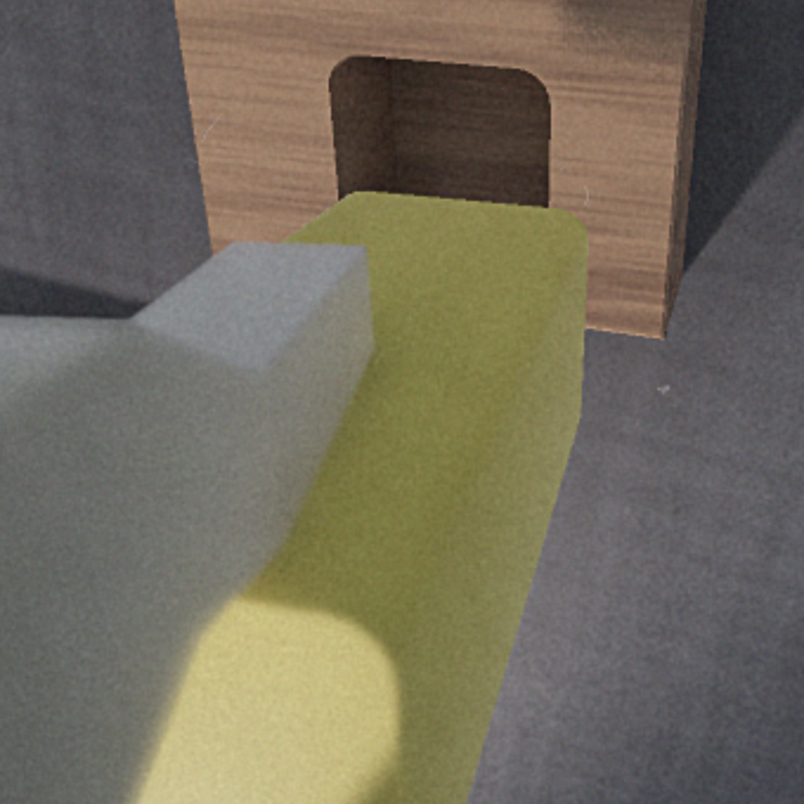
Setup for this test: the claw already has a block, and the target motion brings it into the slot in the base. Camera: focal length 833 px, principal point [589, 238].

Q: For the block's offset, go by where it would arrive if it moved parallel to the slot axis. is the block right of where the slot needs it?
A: yes

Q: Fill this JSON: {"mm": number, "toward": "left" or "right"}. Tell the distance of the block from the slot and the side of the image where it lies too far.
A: {"mm": 12, "toward": "right"}

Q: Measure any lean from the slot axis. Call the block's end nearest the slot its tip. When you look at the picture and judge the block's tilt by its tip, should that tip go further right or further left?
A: The tip should go further right.

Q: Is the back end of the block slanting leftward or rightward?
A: It slants rightward.

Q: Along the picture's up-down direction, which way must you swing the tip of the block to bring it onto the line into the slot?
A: Upward

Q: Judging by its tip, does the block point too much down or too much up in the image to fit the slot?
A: down

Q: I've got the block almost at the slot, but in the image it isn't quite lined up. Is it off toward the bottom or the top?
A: bottom
